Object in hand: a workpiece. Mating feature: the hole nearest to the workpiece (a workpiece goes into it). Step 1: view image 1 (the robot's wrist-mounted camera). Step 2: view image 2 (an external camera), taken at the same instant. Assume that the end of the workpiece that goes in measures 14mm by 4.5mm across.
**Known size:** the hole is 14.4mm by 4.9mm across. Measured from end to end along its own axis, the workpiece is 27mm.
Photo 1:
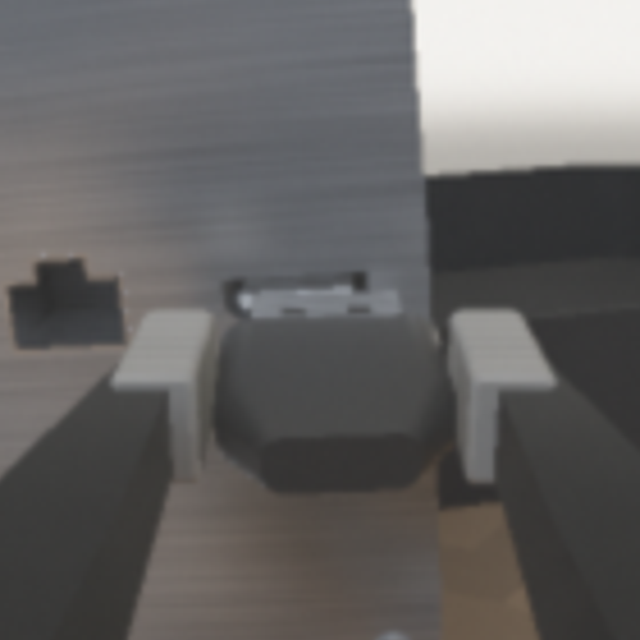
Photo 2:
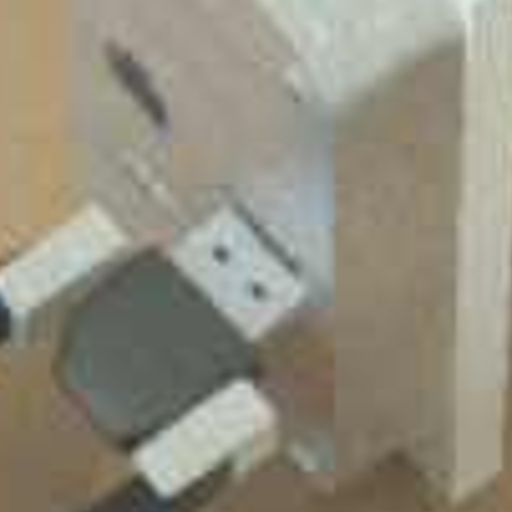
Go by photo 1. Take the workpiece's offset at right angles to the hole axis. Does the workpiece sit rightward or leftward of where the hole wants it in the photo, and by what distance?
Rightward, 2.9 mm
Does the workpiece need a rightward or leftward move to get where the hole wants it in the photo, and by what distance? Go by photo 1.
Leftward, 2.9 mm
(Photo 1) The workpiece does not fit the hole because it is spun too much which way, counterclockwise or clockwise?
clockwise
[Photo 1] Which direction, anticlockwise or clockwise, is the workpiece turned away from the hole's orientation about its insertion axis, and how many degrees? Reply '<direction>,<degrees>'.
clockwise,3.3
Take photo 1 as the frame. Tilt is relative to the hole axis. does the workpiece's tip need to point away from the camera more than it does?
yes
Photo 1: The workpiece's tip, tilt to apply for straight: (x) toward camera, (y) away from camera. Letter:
y
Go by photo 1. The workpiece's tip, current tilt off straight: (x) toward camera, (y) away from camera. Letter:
x
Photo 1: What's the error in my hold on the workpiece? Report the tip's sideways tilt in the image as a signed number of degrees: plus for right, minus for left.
-5.5°
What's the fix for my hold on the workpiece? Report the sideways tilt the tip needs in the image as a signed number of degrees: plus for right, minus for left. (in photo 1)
5.5°
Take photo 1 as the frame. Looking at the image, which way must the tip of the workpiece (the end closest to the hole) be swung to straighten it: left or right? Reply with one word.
right
